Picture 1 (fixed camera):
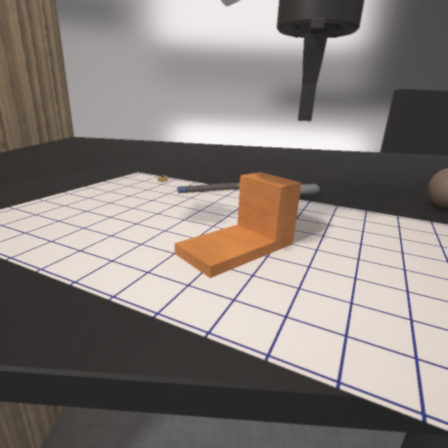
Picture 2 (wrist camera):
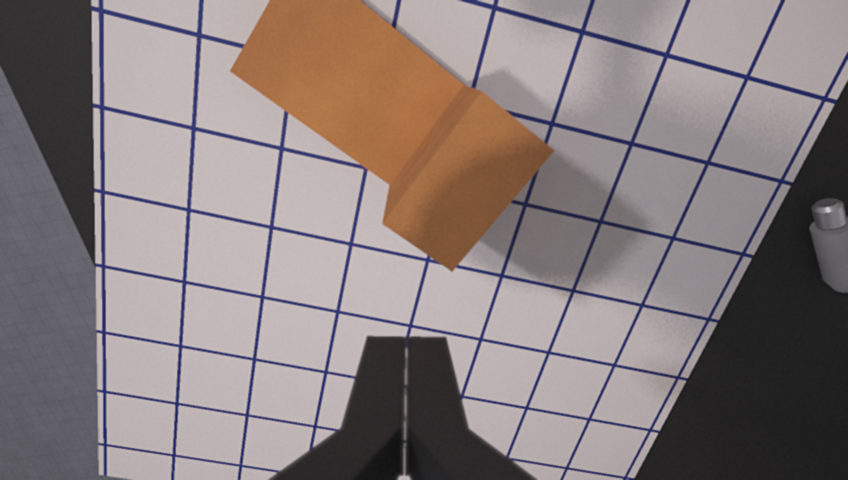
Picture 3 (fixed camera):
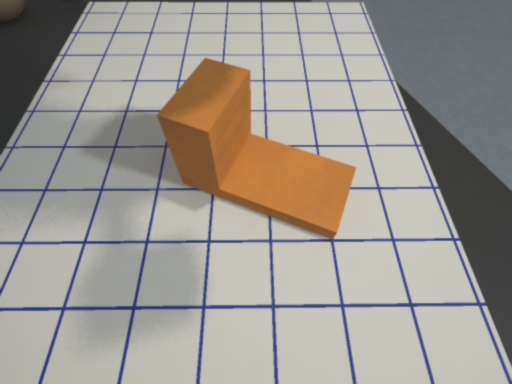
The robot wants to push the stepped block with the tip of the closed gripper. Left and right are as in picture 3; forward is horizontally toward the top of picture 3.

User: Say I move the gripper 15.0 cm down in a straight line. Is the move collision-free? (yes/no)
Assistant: no
